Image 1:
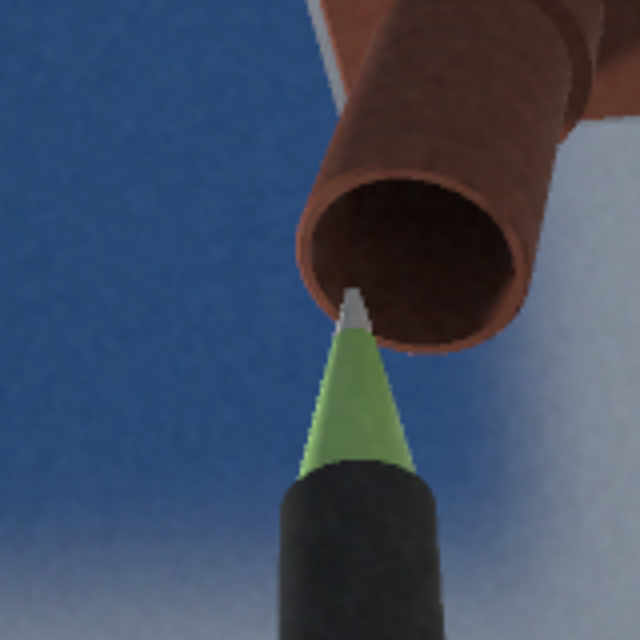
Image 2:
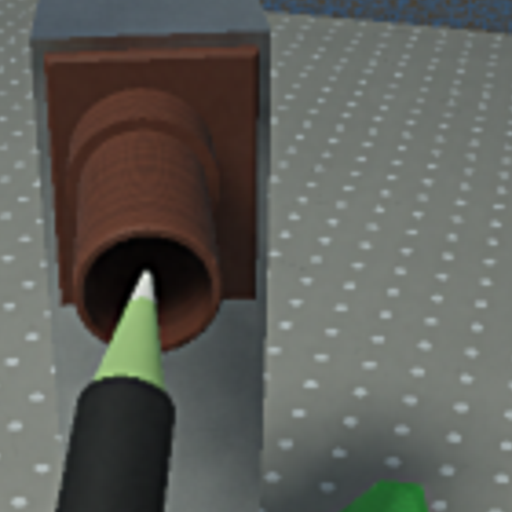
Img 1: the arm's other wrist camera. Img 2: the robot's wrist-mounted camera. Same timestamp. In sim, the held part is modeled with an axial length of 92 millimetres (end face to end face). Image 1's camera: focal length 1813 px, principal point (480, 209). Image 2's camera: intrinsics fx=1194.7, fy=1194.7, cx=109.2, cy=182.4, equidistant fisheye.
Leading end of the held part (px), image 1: (353, 293)
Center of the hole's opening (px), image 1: (412, 264)
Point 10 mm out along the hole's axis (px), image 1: (389, 342)
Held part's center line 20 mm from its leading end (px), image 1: (357, 483)
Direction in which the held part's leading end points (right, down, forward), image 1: [-0.07, -0.64, 0.76]
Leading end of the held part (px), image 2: (146, 276)
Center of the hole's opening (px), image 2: (147, 293)
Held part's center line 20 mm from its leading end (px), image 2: (128, 392)
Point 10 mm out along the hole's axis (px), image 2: (149, 335)
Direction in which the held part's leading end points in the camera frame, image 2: [0.12, -0.59, 0.80]
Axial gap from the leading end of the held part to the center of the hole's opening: 0.3 cm
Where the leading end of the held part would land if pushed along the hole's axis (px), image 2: (146, 264)
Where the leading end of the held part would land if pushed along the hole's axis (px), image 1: (360, 269)

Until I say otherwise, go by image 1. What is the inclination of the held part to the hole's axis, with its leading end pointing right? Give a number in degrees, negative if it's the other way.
-13

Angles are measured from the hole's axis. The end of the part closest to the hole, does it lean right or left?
It leans left.

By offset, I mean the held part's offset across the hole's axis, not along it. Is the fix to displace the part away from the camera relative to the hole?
No

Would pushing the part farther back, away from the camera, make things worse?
Yes

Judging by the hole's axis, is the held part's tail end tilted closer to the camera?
No

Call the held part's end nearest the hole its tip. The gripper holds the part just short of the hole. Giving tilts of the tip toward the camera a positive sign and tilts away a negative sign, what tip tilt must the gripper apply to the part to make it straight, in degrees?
-2°

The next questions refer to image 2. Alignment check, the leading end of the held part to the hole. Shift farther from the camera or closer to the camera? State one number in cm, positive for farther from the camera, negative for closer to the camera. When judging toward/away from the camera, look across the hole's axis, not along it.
0.4

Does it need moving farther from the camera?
Yes.
